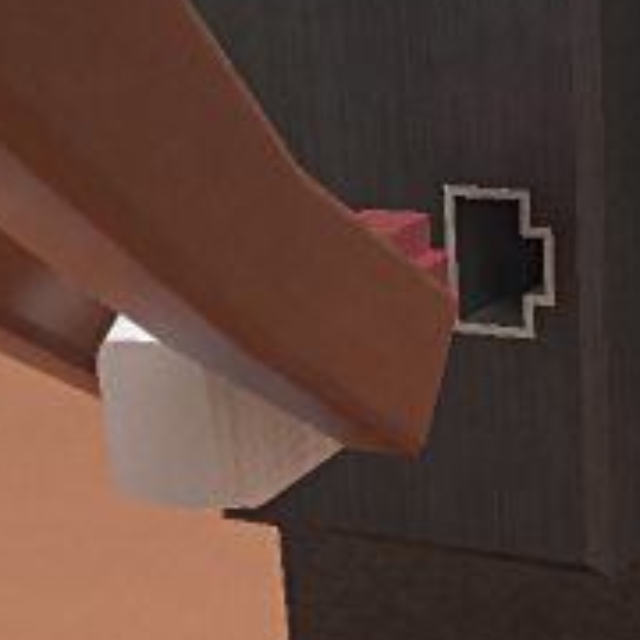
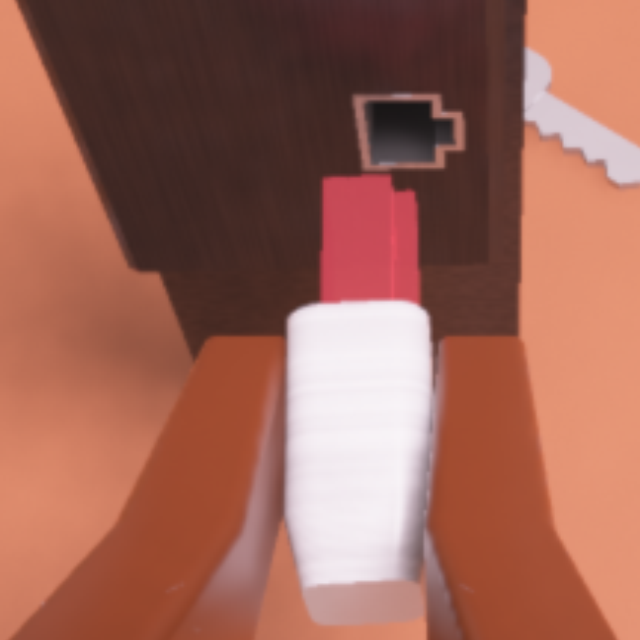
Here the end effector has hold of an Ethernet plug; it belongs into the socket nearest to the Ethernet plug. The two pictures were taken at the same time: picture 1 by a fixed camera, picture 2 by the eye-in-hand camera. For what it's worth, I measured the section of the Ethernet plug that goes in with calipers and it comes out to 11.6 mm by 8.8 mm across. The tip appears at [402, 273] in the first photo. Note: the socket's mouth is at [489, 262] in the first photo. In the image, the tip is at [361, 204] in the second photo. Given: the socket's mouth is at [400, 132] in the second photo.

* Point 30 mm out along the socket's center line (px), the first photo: [319, 356]
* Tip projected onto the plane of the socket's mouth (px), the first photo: [452, 247]
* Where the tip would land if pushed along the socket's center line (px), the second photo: [363, 127]
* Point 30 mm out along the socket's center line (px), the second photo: [397, 396]

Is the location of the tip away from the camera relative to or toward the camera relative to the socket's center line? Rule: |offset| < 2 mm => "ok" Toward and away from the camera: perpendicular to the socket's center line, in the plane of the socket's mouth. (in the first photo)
Away
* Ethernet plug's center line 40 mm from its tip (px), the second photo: [364, 602]

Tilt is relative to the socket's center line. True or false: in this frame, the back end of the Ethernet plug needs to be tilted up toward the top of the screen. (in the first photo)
True

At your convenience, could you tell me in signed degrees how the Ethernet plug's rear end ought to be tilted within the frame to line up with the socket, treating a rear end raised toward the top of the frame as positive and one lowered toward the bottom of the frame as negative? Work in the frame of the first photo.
+2°
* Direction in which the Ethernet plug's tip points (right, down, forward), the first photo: [0.50, -0.45, 0.74]

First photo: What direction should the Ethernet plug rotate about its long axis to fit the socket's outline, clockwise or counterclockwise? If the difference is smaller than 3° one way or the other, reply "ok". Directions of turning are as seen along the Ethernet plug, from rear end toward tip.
ok
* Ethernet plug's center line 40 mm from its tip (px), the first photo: [158, 424]
